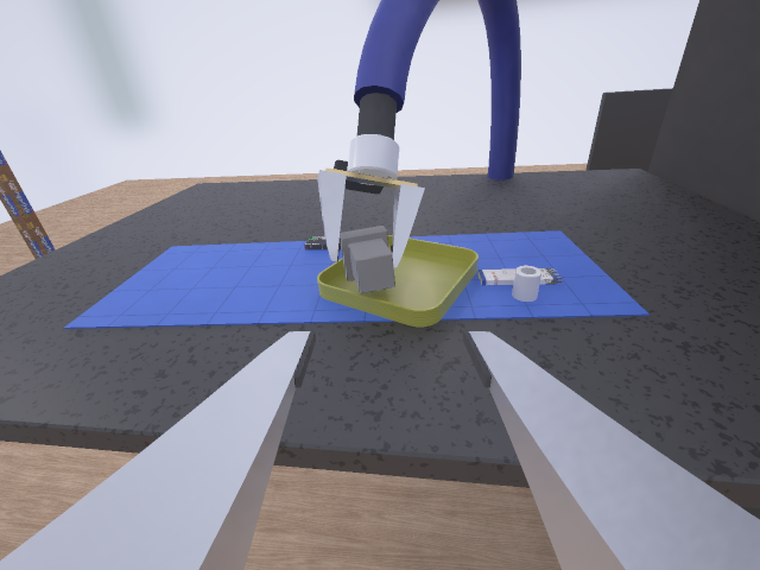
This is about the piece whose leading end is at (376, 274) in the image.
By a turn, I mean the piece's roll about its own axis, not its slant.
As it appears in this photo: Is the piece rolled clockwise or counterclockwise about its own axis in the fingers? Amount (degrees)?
Counterclockwise, 17.6°
